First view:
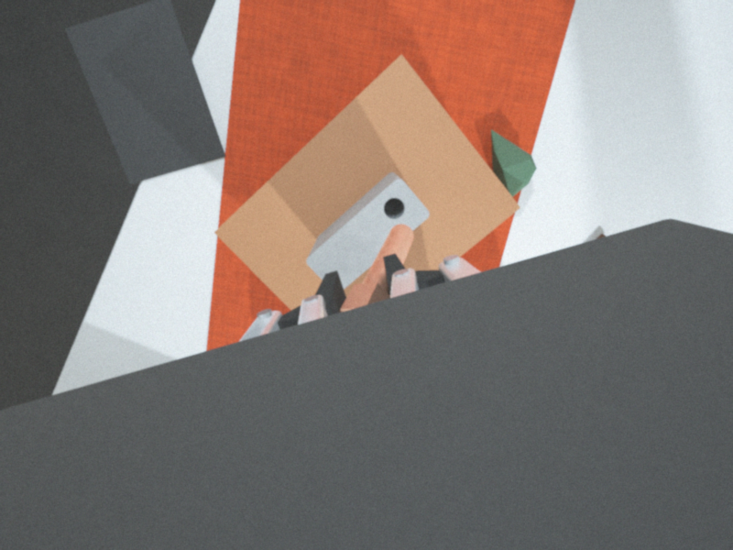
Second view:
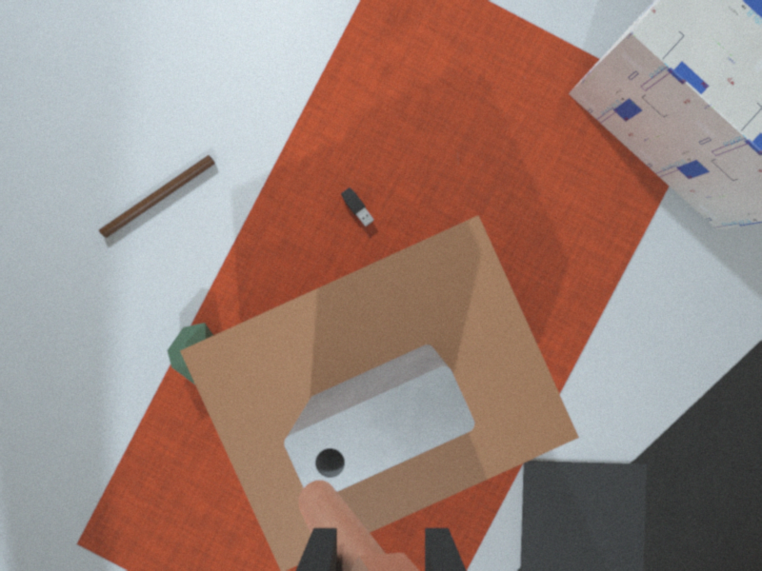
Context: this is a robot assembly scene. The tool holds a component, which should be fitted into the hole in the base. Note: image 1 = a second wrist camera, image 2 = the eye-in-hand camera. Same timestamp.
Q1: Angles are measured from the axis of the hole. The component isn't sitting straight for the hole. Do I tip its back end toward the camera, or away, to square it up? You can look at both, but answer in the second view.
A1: Away
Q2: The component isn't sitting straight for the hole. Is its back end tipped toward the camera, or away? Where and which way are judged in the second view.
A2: Toward
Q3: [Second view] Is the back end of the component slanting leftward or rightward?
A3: It slants rightward.
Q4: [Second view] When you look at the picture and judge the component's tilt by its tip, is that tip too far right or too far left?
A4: The tip is too far left.
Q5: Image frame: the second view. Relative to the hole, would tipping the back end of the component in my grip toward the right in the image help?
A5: No
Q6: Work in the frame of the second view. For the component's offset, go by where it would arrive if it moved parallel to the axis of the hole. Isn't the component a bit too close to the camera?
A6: Yes
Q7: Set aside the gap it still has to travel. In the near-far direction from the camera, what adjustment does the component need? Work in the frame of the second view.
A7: Move it farther from the camera.
